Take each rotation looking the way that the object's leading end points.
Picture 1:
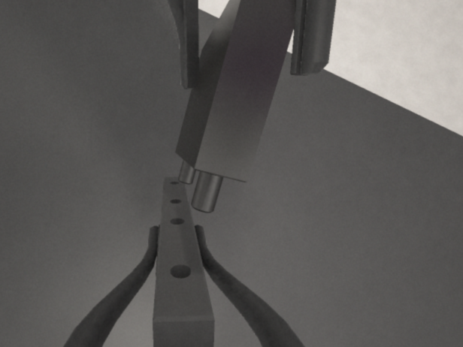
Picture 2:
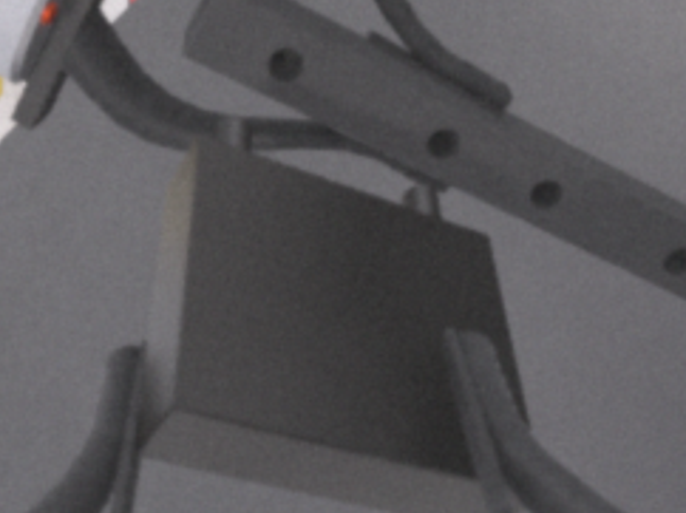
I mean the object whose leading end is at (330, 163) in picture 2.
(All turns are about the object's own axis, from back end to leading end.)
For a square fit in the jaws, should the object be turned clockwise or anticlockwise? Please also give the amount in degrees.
Anticlockwise, 27°
